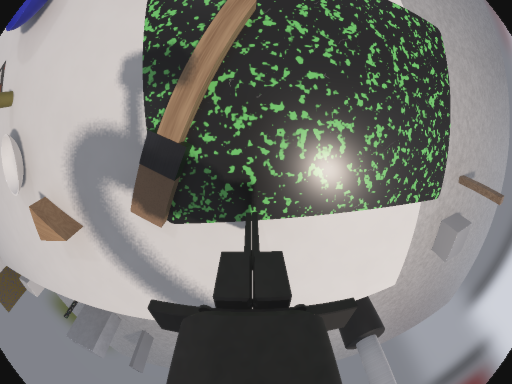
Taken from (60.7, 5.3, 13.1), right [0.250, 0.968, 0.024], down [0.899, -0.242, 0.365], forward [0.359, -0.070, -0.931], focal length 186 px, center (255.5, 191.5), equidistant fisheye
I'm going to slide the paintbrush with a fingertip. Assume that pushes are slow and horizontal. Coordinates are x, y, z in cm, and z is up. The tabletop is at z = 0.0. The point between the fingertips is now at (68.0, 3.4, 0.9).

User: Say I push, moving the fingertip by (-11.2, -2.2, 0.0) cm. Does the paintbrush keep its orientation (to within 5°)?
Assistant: No

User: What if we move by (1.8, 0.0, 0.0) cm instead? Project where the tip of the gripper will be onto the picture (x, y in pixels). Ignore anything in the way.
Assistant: (257, 243)

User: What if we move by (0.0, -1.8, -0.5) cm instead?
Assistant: (229, 226)

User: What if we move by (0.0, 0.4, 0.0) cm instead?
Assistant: (256, 223)
